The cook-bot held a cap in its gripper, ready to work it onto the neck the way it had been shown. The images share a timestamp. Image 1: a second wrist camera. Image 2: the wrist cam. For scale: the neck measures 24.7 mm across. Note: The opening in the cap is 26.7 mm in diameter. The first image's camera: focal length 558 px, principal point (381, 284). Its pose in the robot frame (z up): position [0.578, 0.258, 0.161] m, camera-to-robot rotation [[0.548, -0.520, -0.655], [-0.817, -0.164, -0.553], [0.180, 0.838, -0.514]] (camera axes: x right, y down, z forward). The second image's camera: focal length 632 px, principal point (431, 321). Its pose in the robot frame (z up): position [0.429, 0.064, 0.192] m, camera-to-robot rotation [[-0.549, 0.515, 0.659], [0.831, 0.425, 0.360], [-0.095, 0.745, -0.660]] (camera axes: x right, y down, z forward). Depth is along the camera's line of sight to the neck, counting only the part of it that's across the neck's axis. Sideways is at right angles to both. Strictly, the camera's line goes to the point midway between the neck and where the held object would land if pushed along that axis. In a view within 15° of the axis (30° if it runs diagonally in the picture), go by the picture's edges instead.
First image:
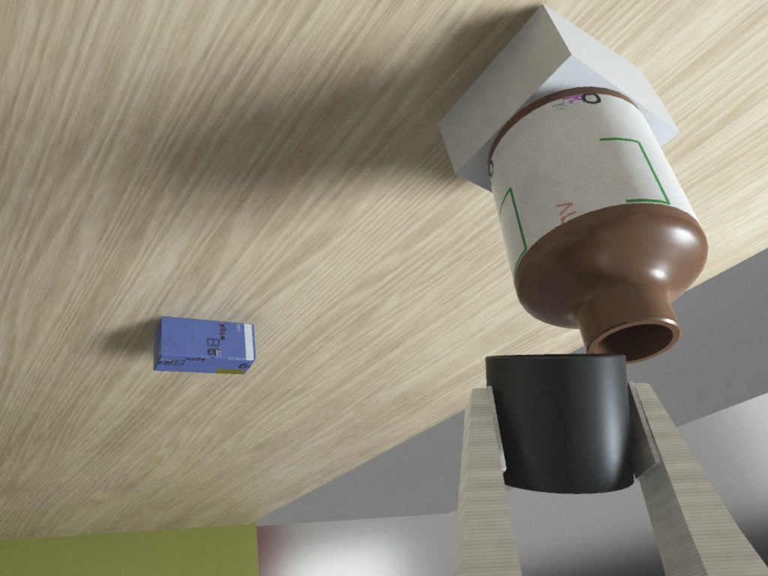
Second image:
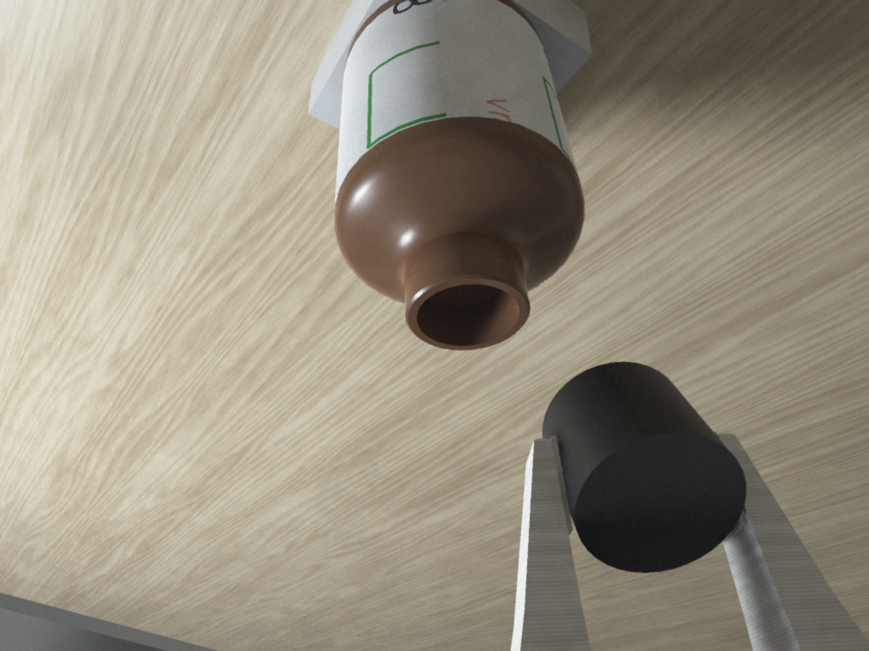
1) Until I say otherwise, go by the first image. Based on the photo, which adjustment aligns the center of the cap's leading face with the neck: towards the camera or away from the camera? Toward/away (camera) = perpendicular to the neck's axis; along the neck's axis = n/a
Away
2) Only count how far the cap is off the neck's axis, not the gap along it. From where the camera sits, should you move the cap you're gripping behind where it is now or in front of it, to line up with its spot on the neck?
Behind
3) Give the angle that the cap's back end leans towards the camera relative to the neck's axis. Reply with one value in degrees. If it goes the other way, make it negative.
-27.8
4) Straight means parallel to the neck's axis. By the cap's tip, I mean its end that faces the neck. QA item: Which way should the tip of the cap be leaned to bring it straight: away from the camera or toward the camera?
The tip should be leaned 27.8° away from the camera.
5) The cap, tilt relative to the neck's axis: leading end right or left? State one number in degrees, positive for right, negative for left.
13.3
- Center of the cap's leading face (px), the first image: (552, 355)
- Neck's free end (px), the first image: (633, 344)
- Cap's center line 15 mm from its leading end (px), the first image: (556, 423)
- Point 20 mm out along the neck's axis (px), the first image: (658, 412)
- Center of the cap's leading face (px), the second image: (612, 424)
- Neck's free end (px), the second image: (467, 317)
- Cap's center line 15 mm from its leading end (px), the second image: (637, 467)
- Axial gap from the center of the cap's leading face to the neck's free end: 14.1 mm
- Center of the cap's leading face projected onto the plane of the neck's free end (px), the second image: (599, 368)
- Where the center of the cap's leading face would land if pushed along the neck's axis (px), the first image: (539, 304)
